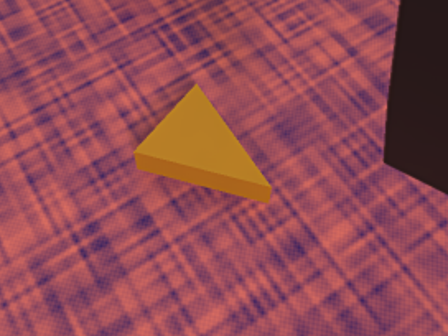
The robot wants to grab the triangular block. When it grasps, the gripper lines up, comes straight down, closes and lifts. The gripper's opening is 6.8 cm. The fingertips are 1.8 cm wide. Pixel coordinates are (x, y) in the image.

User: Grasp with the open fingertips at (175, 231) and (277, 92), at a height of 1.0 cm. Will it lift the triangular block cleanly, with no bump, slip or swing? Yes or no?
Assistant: Yes
